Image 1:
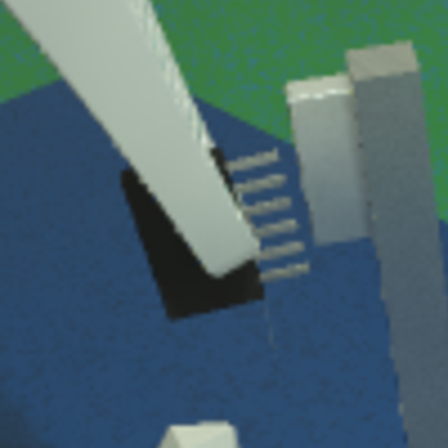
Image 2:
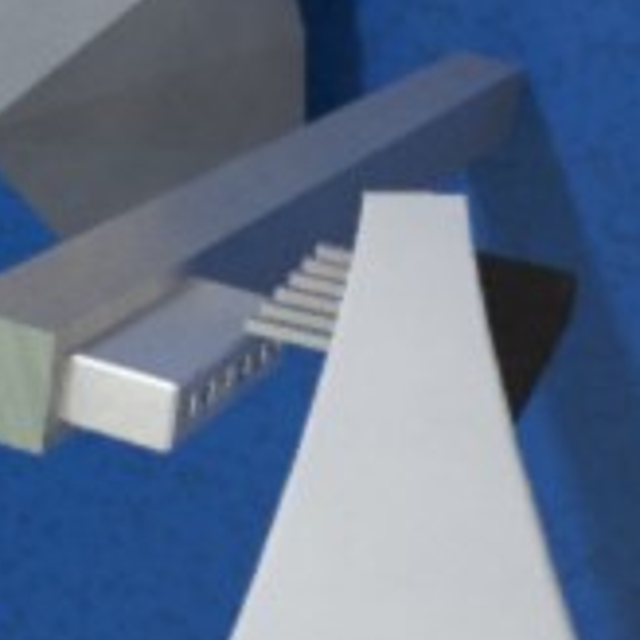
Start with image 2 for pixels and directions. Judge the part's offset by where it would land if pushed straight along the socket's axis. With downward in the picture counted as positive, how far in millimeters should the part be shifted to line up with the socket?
+8.2 mm
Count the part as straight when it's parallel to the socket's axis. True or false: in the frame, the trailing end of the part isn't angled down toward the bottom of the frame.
True
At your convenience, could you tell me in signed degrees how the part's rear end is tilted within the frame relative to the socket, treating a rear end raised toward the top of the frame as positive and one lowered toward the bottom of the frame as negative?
+2.8°
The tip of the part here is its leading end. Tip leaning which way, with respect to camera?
Toward the camera.
